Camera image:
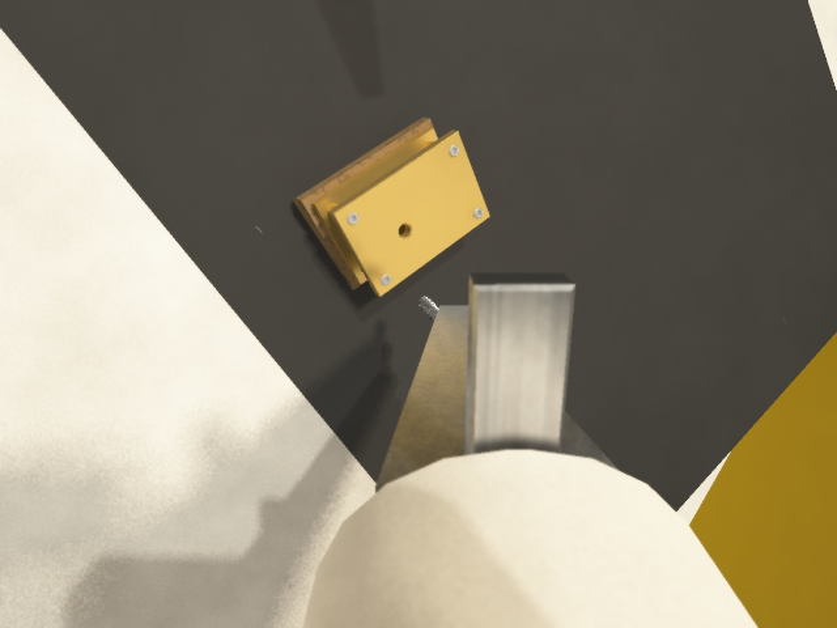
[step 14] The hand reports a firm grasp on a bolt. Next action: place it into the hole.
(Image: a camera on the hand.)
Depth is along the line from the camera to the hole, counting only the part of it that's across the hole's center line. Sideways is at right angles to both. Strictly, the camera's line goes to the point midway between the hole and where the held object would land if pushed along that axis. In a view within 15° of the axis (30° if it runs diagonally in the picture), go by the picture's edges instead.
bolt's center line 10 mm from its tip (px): (433, 313)
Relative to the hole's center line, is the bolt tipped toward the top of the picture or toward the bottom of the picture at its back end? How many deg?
9° down
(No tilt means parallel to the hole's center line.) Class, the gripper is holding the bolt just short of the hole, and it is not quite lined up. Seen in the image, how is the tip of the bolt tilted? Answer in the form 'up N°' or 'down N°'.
up 9°
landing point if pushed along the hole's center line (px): (399, 286)
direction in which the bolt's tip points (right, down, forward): [-0.34, -0.41, 0.85]
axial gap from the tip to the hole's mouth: 2.0 cm
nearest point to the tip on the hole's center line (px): (432, 242)
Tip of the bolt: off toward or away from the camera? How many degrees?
Away, 7°
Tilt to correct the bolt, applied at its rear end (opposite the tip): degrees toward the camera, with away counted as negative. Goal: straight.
-7°
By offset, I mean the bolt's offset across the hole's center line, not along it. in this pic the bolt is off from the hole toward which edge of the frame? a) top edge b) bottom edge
b
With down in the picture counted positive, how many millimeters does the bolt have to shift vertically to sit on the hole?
-21 mm
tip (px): (424, 301)
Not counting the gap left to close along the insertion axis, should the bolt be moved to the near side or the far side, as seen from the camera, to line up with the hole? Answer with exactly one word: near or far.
near
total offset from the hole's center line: 2.3 cm
